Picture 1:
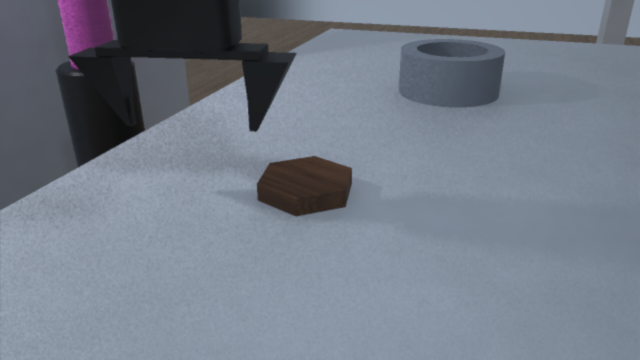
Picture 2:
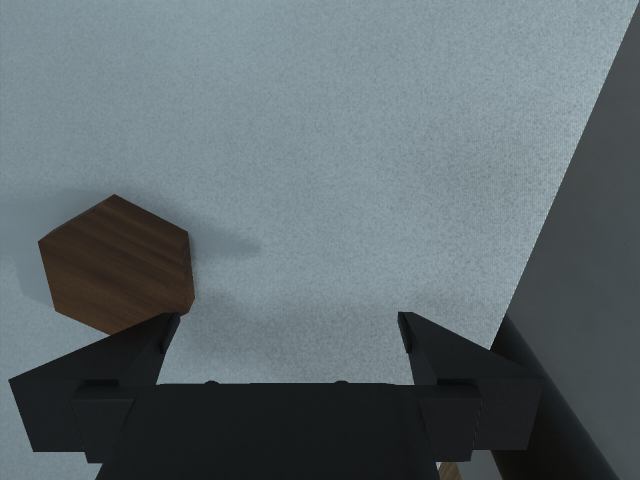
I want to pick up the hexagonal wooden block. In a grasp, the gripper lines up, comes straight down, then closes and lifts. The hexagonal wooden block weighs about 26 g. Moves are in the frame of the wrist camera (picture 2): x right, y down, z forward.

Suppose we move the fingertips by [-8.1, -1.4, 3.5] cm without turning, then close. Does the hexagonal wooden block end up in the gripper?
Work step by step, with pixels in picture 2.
Open fingertips: [28, 272] and [210, 272]
Their height above the table: 0.8 cm
Way in: clear.
The fingers overlap it by 0.5 cm from their tips.
Width at the pads: 6.1 cm
Once gripped, the pads press on it head-on.
Weight: about 26 g
Center of mass: [121, 271], 0.1 cm horizontally from the middle of where it's gripped
The pads can hold that.
Answer: Yes

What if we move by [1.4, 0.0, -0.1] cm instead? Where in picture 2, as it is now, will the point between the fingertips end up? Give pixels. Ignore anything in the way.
[326, 316]
